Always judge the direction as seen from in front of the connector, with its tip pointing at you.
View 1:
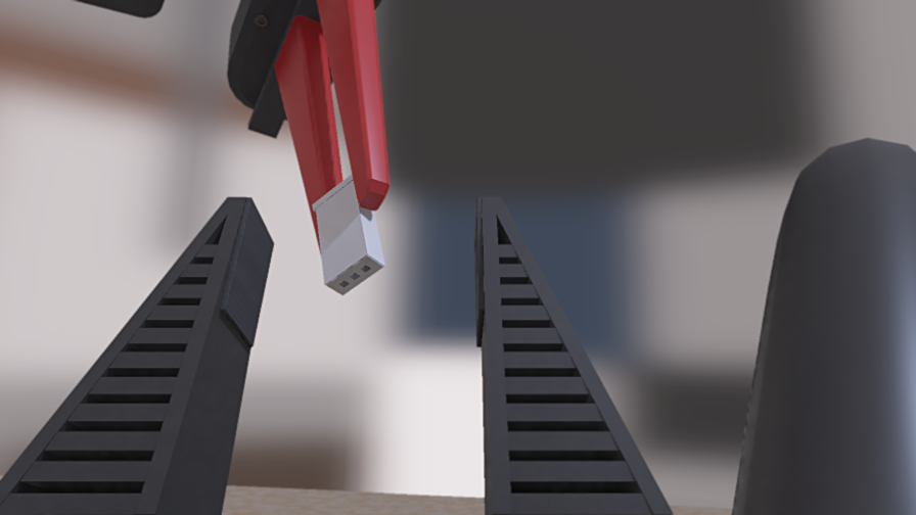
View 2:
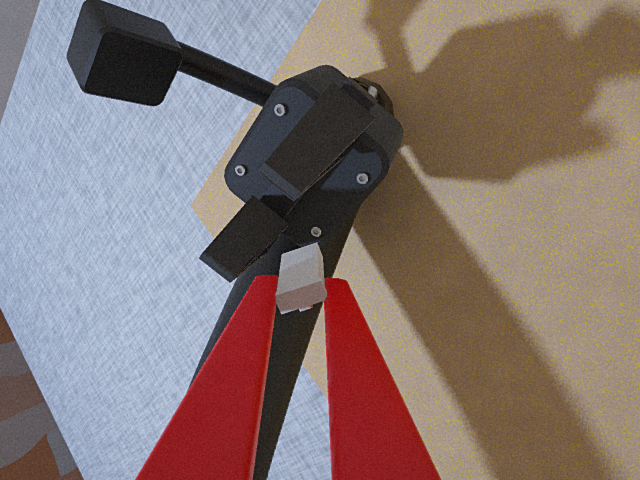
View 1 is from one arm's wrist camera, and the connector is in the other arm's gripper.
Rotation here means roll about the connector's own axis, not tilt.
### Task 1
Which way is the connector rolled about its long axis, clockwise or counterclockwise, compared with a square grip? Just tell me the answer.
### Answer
Clockwise
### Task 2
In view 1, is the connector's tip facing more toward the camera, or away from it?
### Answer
Toward
